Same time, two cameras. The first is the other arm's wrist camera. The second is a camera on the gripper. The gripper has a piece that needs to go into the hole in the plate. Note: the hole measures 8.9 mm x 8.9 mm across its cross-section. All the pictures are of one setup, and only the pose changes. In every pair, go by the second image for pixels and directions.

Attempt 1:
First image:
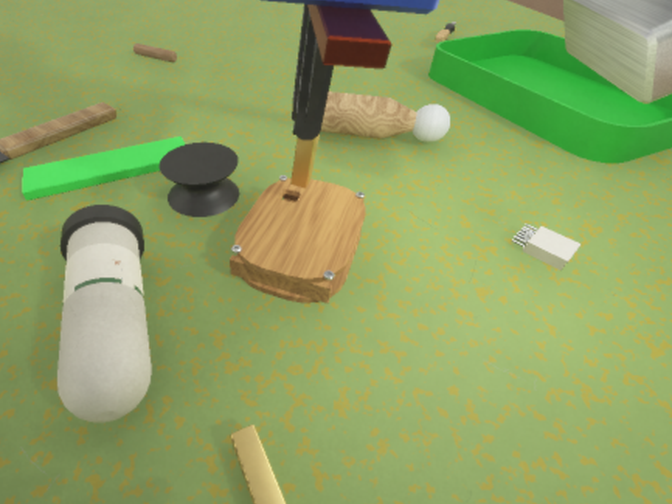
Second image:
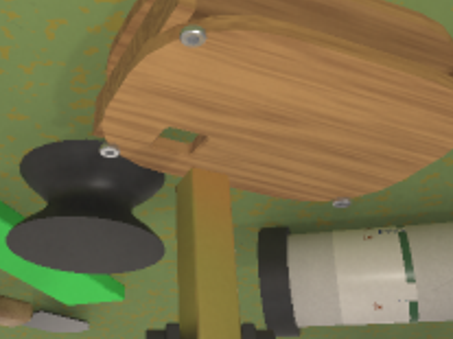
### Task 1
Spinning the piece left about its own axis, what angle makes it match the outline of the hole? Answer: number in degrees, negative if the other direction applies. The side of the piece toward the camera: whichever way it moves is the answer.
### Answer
0
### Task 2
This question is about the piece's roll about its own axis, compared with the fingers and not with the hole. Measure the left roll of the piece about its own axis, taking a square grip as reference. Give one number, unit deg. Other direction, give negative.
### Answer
-22
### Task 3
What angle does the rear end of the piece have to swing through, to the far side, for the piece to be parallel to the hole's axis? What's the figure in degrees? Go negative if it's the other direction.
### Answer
5
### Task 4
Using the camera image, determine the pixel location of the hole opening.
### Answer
(179, 142)
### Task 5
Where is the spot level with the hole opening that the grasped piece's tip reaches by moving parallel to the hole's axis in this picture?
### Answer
(201, 132)
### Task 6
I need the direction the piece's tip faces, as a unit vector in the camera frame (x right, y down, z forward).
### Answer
[0.00, -0.81, 0.58]
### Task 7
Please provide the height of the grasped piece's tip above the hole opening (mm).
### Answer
11 mm

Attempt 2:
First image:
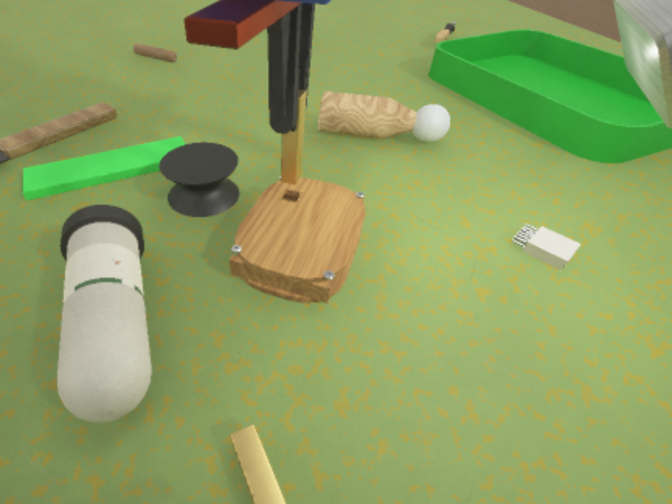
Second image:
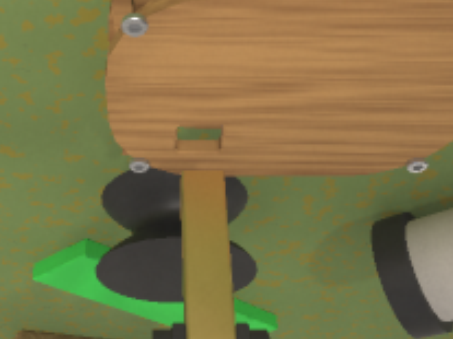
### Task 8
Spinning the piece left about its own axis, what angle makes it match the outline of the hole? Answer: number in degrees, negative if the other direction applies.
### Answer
0
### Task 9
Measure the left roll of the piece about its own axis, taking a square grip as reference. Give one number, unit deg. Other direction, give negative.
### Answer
0
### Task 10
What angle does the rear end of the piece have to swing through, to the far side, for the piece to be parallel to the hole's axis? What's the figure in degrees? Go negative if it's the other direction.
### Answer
0
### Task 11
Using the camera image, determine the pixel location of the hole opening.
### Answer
(199, 140)
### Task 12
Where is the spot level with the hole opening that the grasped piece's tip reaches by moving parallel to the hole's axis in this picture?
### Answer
(199, 140)
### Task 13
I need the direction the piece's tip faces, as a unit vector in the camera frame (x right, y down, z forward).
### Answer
[0.00, -0.81, 0.58]
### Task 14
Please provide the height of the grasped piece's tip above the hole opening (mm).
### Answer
9 mm

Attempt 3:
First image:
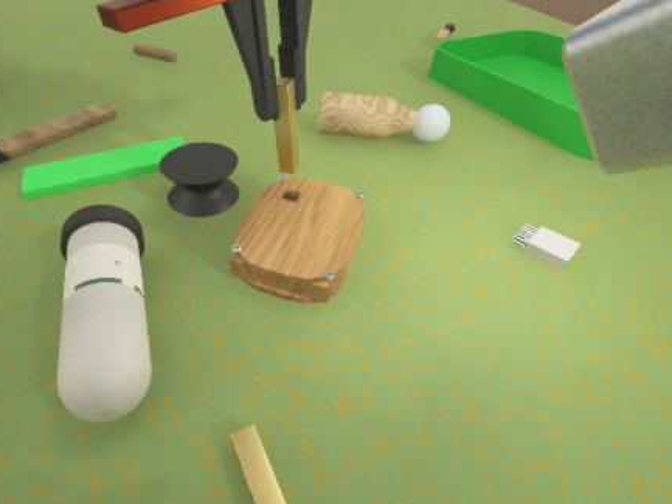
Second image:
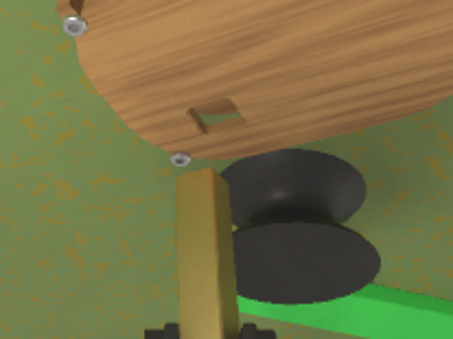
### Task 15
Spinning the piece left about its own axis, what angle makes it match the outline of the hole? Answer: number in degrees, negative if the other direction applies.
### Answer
-1
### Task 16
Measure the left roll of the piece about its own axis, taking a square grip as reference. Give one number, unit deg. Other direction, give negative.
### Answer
30
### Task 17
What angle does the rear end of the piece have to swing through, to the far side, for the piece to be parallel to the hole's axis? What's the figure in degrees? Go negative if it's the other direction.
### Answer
-4
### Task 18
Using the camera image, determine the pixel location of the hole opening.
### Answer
(217, 118)
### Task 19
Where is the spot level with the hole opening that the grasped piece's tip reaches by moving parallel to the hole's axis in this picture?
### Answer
(203, 130)
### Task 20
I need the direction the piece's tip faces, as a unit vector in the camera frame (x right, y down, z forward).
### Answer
[0.00, -0.81, 0.58]
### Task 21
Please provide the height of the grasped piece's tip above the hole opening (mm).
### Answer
12 mm

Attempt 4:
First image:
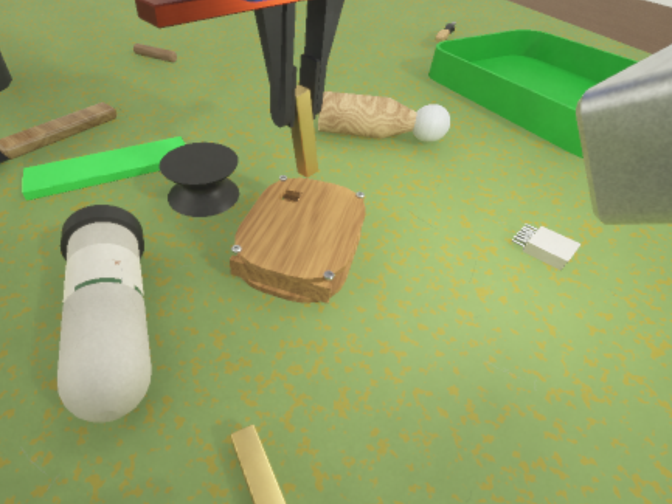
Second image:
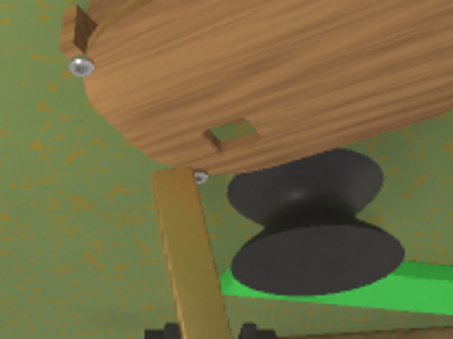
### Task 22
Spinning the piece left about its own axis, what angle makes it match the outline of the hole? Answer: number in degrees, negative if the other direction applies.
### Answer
31
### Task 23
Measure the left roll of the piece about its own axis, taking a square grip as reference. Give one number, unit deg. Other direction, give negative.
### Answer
0
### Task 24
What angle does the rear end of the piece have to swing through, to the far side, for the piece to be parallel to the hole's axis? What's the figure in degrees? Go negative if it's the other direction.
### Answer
-5
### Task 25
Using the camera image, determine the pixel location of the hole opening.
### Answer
(233, 137)
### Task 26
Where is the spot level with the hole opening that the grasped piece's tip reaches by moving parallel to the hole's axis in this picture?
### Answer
(170, 141)
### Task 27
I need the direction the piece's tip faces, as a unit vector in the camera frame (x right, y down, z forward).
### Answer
[-0.17, -0.84, 0.51]
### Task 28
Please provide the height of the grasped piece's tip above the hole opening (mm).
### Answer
8 mm

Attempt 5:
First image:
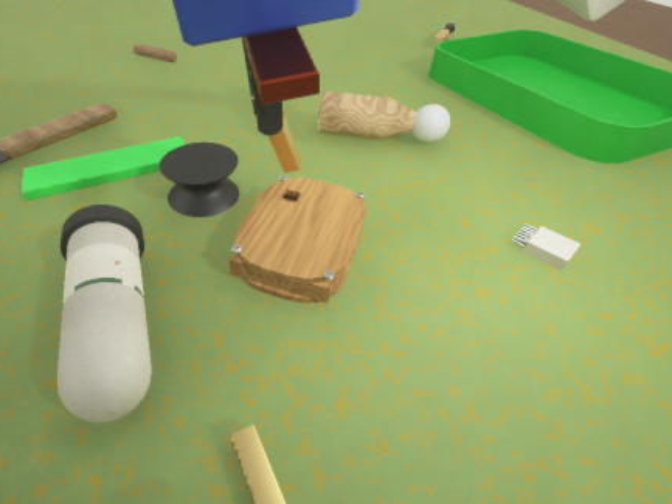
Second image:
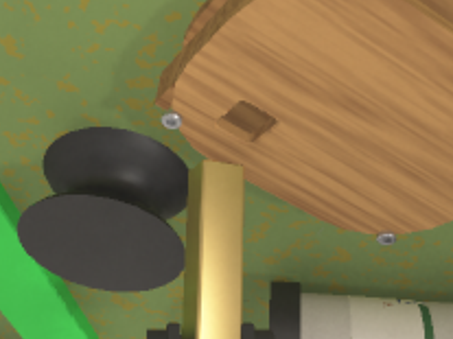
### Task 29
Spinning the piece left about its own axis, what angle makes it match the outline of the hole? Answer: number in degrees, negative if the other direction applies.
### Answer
-12
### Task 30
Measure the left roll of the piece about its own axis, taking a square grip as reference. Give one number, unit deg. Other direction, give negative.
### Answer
-17
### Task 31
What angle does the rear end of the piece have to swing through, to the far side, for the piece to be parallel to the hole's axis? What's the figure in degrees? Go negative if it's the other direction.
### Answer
-22
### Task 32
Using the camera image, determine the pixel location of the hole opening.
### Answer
(246, 124)
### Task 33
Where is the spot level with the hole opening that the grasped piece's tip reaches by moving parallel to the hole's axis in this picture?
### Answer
(222, 114)
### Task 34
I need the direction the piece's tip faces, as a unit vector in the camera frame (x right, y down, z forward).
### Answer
[0.06, -0.93, 0.36]
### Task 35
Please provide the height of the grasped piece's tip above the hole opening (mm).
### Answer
13 mm
